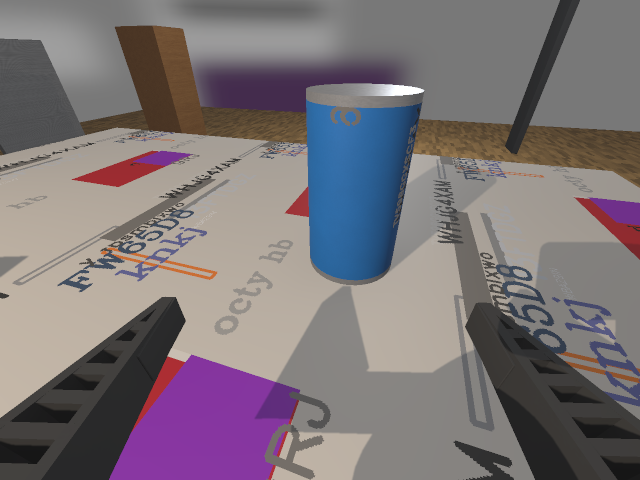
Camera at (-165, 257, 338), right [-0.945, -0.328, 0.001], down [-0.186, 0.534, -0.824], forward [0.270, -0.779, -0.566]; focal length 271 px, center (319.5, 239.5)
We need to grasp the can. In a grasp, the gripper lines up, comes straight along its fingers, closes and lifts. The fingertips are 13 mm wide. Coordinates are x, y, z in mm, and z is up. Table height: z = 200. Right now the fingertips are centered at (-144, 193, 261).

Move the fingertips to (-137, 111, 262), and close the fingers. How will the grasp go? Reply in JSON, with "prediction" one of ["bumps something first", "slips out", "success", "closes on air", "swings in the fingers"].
{"prediction": "slips out"}

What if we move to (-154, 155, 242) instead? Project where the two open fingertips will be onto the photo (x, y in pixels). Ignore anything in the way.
(263, 284) and (472, 288)

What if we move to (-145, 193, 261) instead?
(183, 309) and (472, 315)
